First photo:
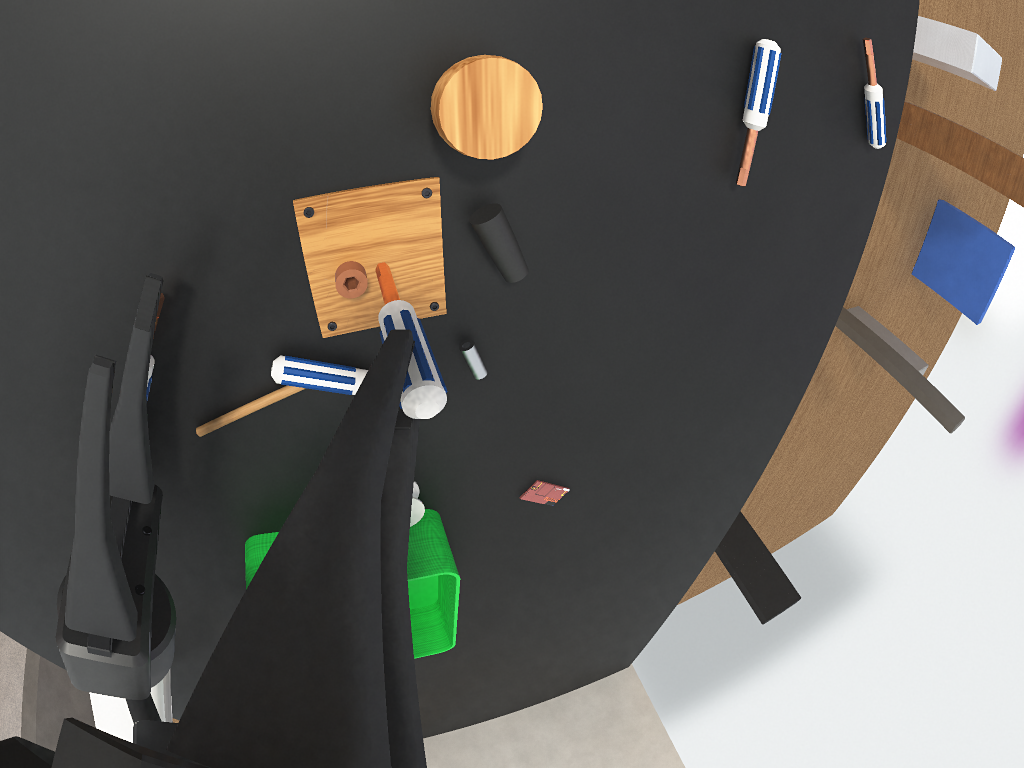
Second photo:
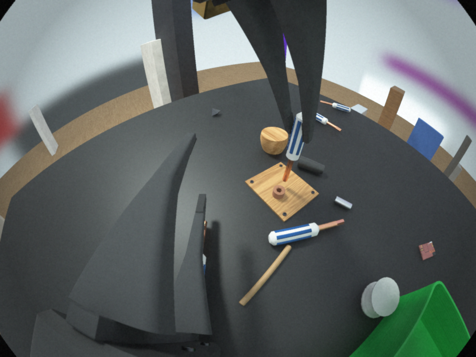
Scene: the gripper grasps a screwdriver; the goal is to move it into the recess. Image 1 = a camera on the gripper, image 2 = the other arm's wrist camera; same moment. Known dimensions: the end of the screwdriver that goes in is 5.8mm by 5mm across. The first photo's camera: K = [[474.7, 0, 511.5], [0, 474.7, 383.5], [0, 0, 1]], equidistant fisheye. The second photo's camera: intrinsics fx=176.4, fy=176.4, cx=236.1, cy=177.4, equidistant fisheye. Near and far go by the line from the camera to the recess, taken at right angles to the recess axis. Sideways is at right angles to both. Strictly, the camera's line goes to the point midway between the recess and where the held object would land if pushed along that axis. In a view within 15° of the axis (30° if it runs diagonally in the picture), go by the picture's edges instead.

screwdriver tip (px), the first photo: (382, 267)
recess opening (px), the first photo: (351, 284)
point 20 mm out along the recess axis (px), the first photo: (355, 308)
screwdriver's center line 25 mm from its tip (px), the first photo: (391, 300)
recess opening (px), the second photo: (279, 189)
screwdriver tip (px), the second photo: (284, 180)
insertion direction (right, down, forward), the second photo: [0.02, 0.69, 0.73]
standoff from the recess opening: 1.6 mm
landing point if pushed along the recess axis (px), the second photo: (284, 181)
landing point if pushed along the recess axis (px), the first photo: (381, 266)
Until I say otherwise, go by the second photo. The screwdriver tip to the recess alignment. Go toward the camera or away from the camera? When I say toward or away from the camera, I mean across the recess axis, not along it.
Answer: toward
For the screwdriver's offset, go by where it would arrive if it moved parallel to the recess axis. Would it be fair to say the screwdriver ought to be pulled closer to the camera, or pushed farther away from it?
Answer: pulled
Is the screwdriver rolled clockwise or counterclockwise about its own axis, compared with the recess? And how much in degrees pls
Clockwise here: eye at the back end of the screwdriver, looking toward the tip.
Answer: counterclockwise, 2°
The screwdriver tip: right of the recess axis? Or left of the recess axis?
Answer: right
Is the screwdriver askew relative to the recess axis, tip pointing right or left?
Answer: left
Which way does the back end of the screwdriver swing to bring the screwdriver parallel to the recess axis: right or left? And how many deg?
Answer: left, 3°
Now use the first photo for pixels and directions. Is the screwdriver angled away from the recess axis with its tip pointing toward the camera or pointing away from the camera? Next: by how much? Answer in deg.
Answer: toward, 3°
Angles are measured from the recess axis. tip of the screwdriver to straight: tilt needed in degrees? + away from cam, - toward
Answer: +3°
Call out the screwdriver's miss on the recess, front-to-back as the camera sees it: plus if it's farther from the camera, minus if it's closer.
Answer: -5.1 mm
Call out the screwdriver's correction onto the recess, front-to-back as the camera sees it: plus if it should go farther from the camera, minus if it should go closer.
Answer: +5.1 mm
